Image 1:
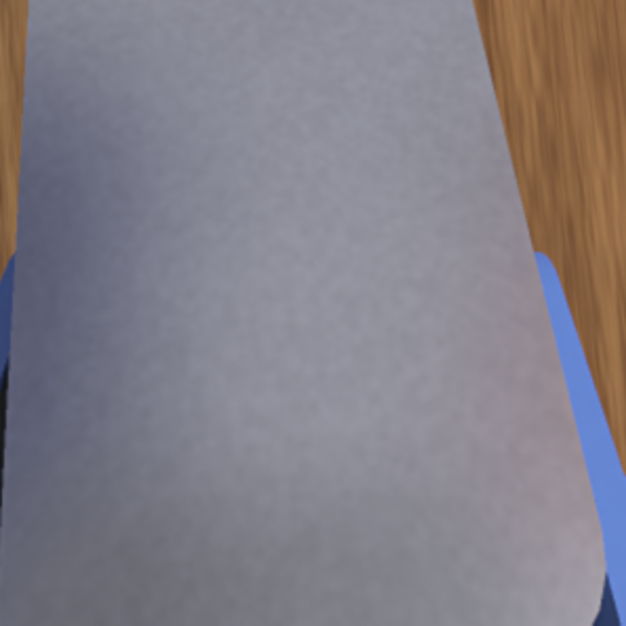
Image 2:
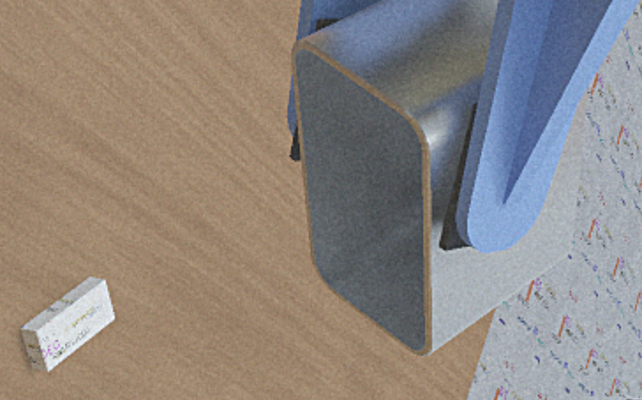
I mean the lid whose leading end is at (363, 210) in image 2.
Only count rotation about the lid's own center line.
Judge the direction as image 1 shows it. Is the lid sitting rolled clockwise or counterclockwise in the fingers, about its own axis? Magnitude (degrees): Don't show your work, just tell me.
7.6 deg counterclockwise
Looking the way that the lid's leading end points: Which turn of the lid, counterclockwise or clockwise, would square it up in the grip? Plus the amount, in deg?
7.6 deg clockwise
